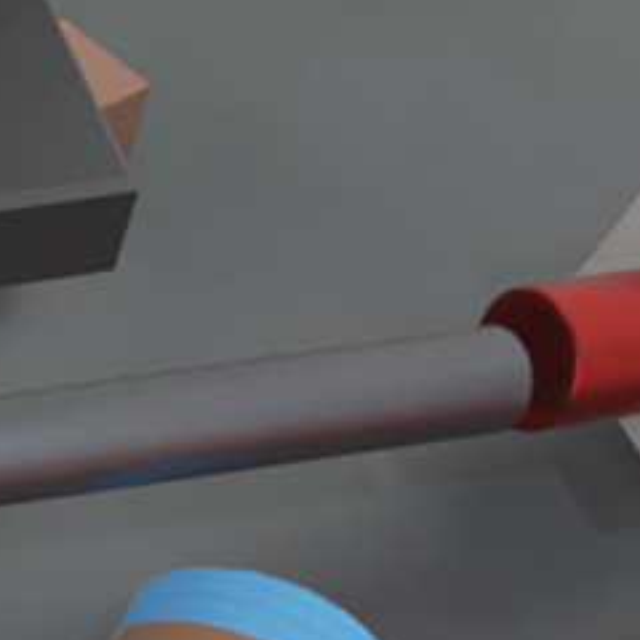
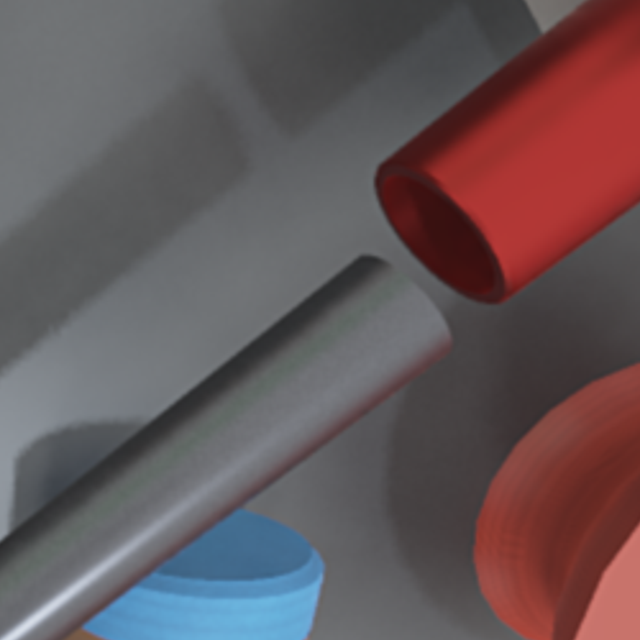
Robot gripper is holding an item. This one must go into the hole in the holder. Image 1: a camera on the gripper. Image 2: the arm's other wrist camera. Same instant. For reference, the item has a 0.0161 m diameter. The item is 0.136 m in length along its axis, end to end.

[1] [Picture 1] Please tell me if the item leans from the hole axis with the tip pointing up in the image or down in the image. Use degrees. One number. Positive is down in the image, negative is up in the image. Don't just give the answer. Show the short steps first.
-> Tip at [490, 380]
50 mm back along its center line: [171, 426]
If it were straight, that would be at [168, 431]
The difference has a component of 5.1 px up in the image
At about 6.81 px/mm, that's 5.1 / 6.81 = 0.7 mm
Its back end leans asin(0.7 / 50) = 1° that way, so its tip points down in the image
So: 1
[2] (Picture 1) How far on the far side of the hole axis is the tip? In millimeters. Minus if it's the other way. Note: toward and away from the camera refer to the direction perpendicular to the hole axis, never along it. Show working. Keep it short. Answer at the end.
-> Picture 1: tip at [490, 380], hole at [521, 360]
Picture 2: tip at [402, 304], hole at [437, 235]
Let g be the gap along the axis, d the offset away from picture 1's camera, and s the offset downward in picture 1
s ≈ 2.2 mm
In picture 1 it looks 4.0 mm out along the axis: 0.8 g + 0.61 d = 4.0
In picture 2 it looks 4.2 mm across the axis (down is positive): -0.86 d + 0.51 s = 4.2
Solving: g = 7.7 mm, d = -3.6 mm
So: -3.6
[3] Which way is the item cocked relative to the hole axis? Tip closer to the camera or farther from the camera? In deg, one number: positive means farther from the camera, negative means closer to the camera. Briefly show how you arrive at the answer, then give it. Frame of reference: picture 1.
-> If it were straight, the item would be seen about 54° from end-on
It's seen about 53° from end-on
Its back end leans 54 - 53 = 1° closer to the camera, so its tip points farther from the camera
So: 1
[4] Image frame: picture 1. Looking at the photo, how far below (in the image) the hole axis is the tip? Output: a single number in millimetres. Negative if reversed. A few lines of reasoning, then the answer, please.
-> Tip at [490, 380], hole at [521, 360]
Gap along the axis ≈ 7.8 mm
Pushed straight in, it lands at [539, 372]
Its miss has a component of 14.5 px down in the image
Scale that way ≈ 6.6 px/mm
Offset = 14.5 / 6.6 = 2.2 mm
So: 2.2
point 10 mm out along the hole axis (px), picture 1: [459, 370]
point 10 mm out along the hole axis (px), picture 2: [363, 291]
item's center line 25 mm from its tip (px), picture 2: [230, 436]
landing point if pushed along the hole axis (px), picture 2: [460, 261]
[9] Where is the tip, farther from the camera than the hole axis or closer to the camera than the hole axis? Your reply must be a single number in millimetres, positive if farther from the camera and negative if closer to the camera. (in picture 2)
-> 0.1
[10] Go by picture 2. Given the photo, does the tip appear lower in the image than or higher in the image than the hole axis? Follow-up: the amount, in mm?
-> 4.2 mm lower
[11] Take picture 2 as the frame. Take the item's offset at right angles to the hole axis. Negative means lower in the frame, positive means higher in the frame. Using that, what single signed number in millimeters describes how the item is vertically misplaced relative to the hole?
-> -4.2 mm
